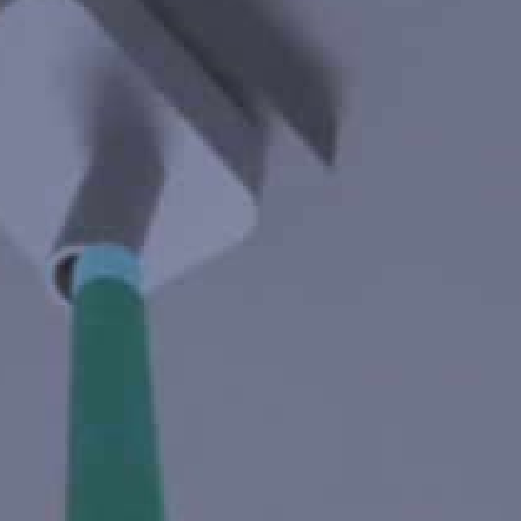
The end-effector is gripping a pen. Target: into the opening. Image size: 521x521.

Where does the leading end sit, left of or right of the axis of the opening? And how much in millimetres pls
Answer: right, 2.1 mm

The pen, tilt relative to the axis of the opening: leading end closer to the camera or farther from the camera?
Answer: farther

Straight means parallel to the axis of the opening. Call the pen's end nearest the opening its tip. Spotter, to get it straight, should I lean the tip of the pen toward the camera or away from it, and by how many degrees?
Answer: Toward the camera, 16°

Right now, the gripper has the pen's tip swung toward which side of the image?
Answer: Left

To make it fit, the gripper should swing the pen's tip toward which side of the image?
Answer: Right

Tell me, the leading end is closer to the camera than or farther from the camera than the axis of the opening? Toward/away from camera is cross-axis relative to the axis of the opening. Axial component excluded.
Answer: closer
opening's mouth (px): (85, 281)
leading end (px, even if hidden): (107, 271)
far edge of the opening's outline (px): (76, 306)
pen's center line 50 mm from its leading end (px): (111, 432)

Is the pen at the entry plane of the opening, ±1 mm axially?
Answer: no
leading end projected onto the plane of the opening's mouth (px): (117, 243)
